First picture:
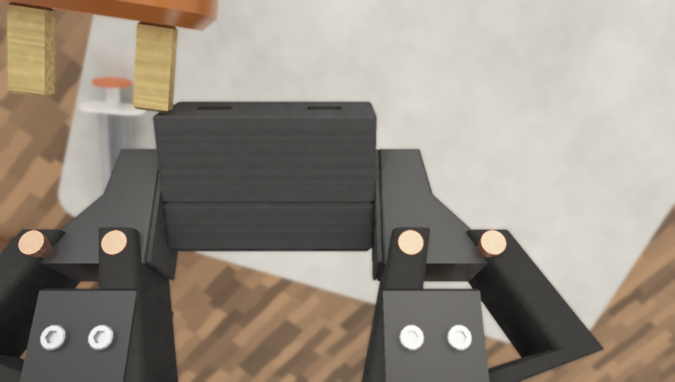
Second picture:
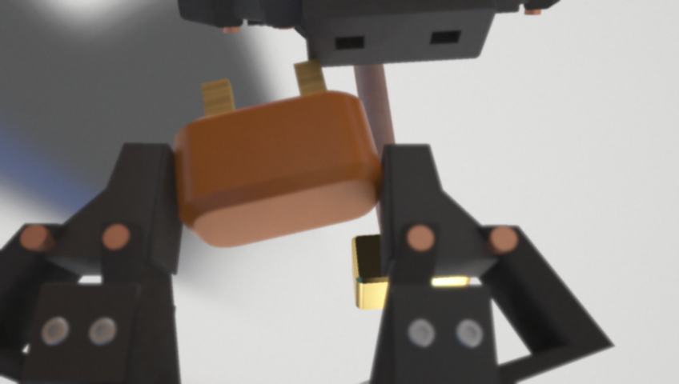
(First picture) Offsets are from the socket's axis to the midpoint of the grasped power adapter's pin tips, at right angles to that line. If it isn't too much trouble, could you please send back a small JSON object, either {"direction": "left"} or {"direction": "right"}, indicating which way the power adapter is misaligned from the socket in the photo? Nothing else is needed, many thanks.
{"direction": "left"}
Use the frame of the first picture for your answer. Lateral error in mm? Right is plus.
-32.8 mm
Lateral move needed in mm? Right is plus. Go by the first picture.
32.8 mm
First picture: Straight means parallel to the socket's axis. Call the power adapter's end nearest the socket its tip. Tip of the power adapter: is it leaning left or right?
Left.
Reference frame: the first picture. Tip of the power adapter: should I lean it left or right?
Right.
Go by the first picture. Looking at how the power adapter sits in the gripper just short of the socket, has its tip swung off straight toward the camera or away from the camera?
Its tip has swung 2° toward the camera.
